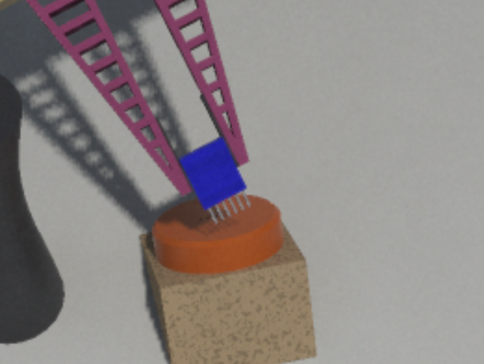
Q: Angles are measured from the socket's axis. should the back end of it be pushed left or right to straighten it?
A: right
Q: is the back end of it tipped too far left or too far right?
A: left
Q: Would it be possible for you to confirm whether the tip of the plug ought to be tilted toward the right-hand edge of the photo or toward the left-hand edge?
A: It ought to be tilted toward the left-hand edge.
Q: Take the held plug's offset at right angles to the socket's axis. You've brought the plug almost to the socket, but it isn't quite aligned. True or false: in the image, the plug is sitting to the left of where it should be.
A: False
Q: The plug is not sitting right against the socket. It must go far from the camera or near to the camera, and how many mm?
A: Far from the camera, by 31 mm.
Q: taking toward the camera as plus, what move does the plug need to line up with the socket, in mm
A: -31 mm
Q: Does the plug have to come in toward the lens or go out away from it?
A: out
